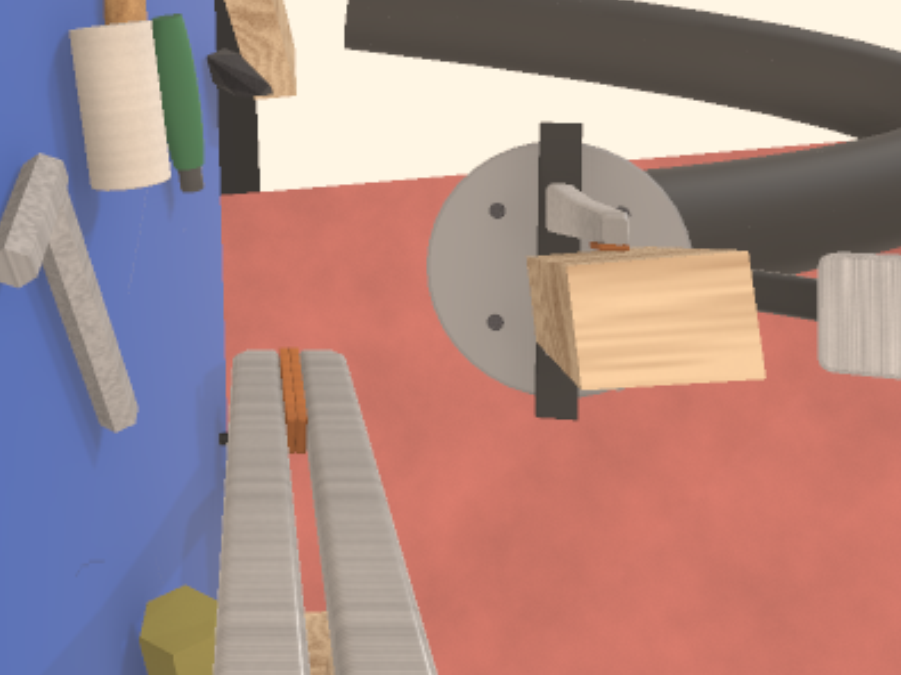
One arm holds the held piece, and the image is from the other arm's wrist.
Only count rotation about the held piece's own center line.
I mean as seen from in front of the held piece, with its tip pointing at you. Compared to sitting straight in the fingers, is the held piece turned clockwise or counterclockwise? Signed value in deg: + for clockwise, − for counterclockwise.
-7
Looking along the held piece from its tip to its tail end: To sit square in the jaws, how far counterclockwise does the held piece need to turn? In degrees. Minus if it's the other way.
-7
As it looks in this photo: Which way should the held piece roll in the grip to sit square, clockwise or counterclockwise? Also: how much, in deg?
clockwise, 7 degrees
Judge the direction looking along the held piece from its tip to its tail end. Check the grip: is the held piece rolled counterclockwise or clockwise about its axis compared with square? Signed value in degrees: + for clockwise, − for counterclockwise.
-7
